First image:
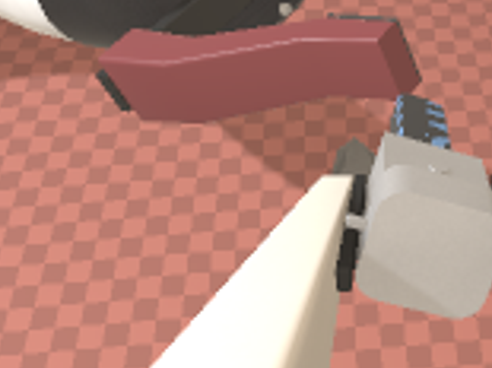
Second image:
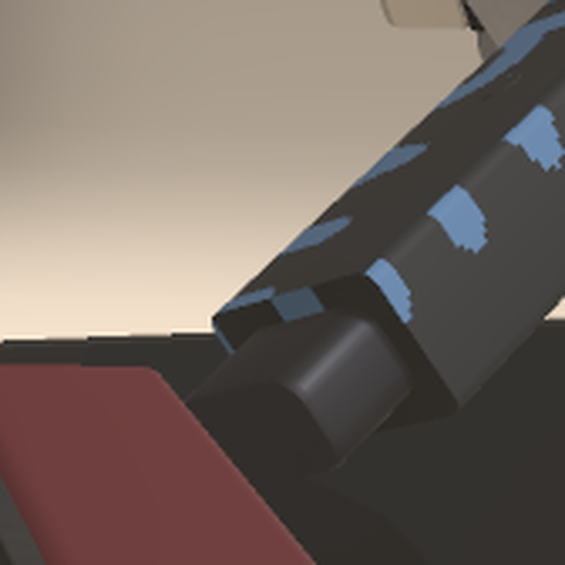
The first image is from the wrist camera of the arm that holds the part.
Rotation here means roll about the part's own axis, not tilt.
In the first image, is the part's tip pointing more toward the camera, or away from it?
away
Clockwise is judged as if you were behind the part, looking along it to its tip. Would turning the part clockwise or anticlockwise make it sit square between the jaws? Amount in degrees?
anticlockwise, 18°
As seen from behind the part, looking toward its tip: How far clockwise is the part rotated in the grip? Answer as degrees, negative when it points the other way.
18
